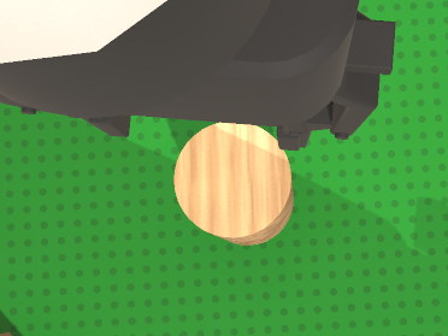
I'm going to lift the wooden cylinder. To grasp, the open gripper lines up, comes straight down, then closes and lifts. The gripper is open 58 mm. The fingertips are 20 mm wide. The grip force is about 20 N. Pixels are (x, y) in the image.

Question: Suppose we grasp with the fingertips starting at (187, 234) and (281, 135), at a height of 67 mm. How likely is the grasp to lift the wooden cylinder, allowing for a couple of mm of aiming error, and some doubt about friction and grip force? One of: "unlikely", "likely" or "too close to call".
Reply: likely
